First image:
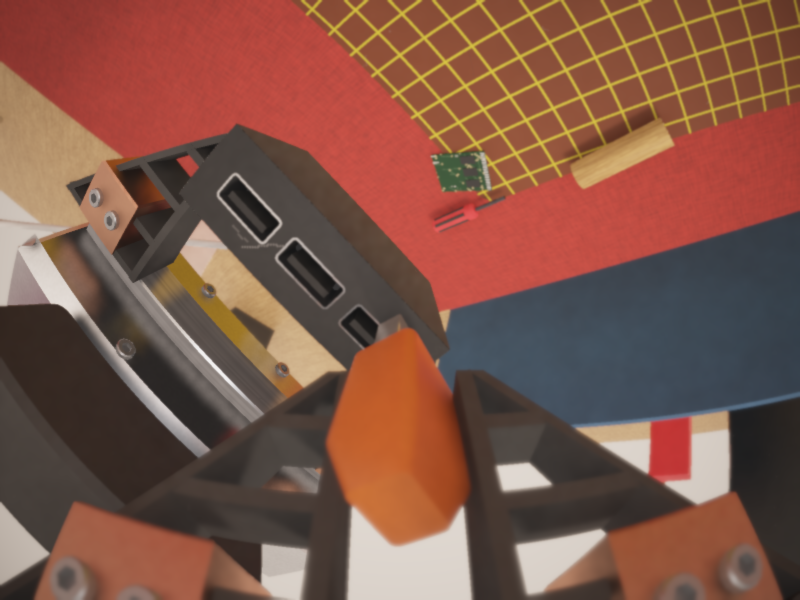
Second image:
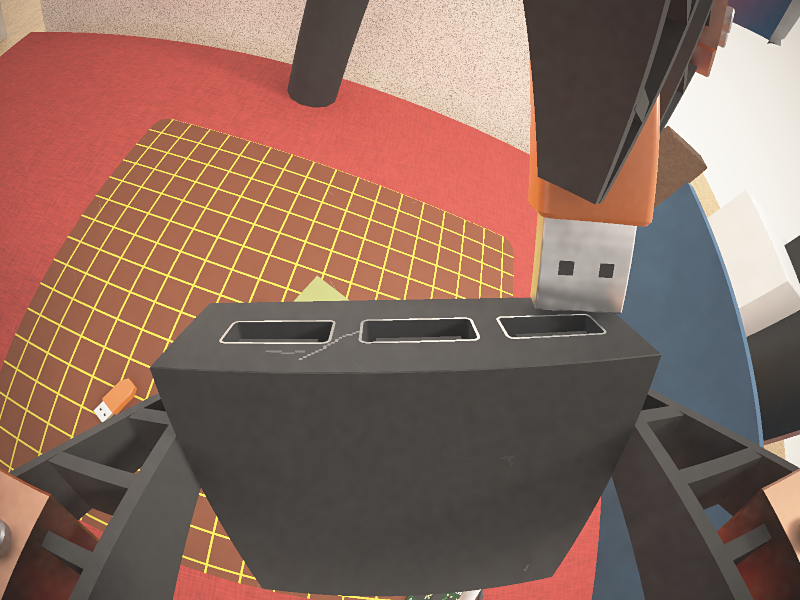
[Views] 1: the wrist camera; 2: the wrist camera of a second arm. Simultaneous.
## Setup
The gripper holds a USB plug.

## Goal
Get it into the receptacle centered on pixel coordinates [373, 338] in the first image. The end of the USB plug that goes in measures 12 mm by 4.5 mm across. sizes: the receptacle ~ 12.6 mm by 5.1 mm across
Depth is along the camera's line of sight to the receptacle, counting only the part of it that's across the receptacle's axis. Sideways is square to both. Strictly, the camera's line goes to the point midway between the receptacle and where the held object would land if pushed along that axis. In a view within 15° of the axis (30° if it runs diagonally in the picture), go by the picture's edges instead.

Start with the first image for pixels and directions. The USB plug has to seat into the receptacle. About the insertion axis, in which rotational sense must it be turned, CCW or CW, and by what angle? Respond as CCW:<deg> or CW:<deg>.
CCW:13
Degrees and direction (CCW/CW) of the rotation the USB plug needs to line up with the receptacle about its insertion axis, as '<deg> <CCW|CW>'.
13 CCW
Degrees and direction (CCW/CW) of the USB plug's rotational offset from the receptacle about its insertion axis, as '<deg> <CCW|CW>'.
13 CW
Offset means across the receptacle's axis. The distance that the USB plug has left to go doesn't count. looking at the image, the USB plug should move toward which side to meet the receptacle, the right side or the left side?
the left side
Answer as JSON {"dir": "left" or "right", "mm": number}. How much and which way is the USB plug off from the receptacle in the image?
{"dir": "right", "mm": 6.0}
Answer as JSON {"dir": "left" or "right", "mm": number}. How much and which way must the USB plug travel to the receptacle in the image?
{"dir": "left", "mm": 6.0}
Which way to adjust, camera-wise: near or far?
Near.
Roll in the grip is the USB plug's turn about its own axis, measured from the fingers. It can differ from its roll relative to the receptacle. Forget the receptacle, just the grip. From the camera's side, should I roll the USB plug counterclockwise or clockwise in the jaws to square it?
clockwise
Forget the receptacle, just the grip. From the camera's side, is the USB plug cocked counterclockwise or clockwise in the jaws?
counterclockwise
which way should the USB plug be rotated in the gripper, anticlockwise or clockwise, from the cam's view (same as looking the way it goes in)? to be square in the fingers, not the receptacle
clockwise
